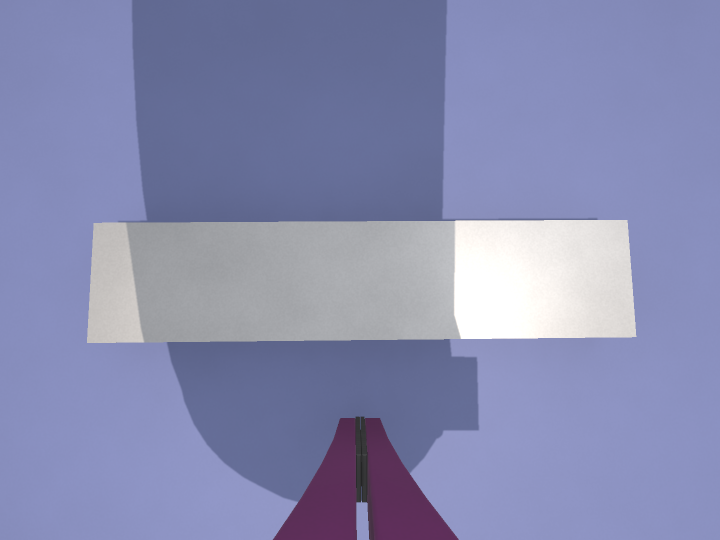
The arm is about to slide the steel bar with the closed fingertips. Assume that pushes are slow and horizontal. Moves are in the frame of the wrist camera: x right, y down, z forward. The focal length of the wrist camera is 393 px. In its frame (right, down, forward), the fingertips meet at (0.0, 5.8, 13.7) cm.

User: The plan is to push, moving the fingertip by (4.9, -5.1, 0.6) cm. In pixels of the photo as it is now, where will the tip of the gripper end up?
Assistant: (493, 289)

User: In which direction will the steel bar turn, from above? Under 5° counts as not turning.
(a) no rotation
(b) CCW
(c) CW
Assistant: b

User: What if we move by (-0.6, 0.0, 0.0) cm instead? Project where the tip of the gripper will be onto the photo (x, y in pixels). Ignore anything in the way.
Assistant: (344, 435)

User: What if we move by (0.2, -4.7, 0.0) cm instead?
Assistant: (364, 299)
